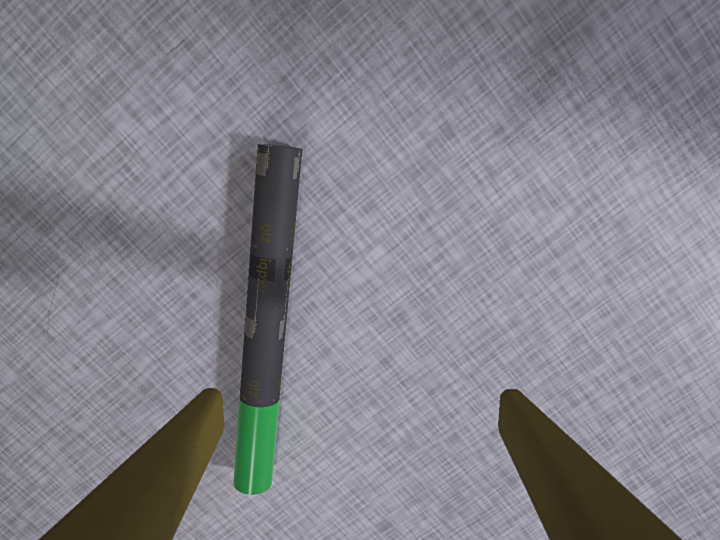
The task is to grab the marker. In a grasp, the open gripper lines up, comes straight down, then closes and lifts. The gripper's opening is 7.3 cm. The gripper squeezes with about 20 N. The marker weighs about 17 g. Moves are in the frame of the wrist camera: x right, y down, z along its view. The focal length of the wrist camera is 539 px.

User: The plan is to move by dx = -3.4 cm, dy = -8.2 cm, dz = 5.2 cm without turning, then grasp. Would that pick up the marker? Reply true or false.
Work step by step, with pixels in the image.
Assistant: Open fingertips: (165, 144) and (368, 144)
Their height above the table: 0.7 cm
Way in: clear.
The fingers overlap it by 0.9 cm from their tips.
Width at the pads: 1.5 cm
Once gripped, the pads press on it head-on.
Weight: about 17 g
Center of mass: (265, 329), 6.8 cm horizontally from the middle of where it's gripped
The pads can hold that.
Answer: true

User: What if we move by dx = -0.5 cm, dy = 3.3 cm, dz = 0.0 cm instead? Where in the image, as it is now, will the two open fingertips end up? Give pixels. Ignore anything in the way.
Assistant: (203, 535) and (479, 536)

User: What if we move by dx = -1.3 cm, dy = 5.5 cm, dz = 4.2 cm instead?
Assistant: (215, 539) and (428, 539)
